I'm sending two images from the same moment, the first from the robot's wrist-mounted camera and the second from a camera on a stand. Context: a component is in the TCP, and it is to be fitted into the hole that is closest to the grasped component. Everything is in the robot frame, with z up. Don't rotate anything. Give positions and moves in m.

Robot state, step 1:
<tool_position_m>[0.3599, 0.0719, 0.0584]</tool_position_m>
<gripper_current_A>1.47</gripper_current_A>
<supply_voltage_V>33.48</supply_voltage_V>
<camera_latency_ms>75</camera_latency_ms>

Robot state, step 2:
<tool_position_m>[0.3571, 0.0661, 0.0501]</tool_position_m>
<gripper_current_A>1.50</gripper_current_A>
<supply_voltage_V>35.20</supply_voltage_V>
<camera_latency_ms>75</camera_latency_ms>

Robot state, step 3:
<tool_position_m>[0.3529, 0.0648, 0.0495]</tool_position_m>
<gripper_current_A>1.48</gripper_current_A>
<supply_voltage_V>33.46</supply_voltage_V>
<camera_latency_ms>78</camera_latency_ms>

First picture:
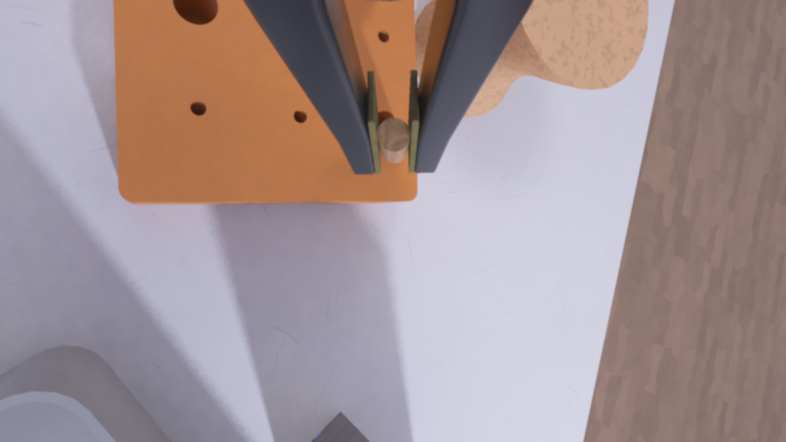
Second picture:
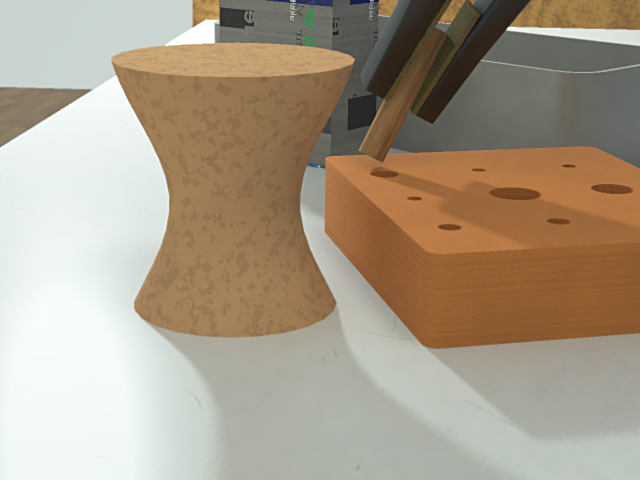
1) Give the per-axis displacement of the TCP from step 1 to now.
[-0.0070, -0.0071, -0.0089]
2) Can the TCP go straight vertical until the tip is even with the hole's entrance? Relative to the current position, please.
[0.0000, 0.0000, -0.0037]
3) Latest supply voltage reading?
33.46 V
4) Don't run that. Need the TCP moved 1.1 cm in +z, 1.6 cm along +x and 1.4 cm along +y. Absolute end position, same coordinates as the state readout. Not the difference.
[0.3689, 0.0788, 0.0605]
